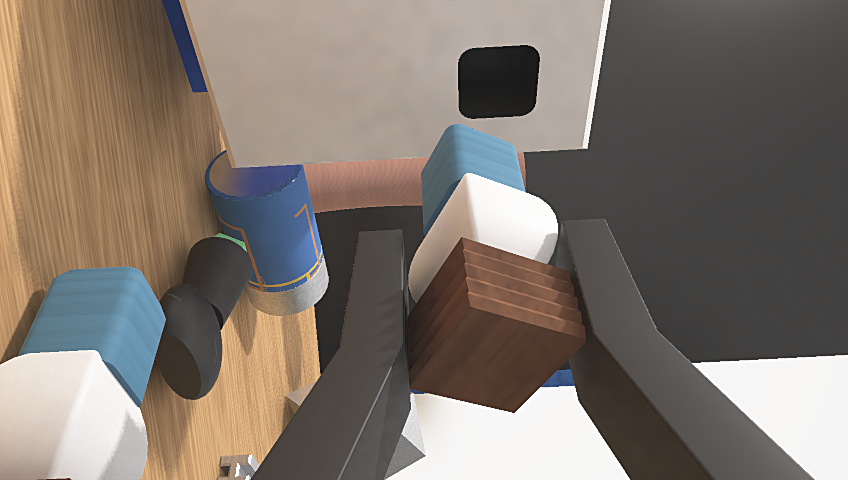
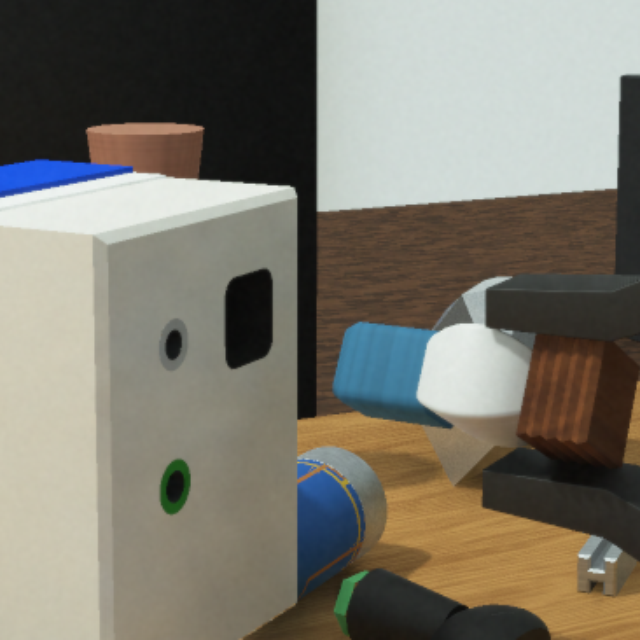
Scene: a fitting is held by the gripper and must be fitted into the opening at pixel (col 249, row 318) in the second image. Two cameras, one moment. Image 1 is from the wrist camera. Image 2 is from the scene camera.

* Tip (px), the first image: (466,157)
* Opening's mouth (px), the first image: (498,83)
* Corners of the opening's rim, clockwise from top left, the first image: (457,48), (541,44), (535,115), (458,119)
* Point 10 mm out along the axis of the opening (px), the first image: (502,105)
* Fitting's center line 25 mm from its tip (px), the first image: (476,231)
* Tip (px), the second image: (353,368)
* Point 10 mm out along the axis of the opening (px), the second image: (289,323)
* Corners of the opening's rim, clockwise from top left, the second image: (224,280), (272,265), (272,354), (225,372)
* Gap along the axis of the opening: 22 mm
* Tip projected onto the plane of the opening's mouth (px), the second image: (262,356)
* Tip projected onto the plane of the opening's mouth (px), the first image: (459,104)
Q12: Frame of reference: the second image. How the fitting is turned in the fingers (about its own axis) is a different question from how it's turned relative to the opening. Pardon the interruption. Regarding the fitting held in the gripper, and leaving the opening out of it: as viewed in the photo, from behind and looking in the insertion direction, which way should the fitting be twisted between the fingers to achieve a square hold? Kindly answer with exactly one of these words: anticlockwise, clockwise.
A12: anticlockwise
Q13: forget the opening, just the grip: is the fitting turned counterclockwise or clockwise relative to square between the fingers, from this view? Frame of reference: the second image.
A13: clockwise
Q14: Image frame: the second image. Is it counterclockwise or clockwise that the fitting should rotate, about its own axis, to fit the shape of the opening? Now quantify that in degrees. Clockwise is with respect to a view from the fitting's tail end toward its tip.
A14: 27° counterclockwise
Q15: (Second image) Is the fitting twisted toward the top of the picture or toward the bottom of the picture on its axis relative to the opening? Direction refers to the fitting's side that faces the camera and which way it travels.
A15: Up
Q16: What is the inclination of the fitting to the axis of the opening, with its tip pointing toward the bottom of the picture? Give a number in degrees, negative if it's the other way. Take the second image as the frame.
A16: 0
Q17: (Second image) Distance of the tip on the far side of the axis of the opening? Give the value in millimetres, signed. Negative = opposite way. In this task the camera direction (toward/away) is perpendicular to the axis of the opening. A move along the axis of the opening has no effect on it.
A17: 8
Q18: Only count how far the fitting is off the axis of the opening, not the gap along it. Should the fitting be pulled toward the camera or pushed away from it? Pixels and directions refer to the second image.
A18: pulled
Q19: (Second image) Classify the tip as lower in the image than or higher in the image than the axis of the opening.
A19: Lower
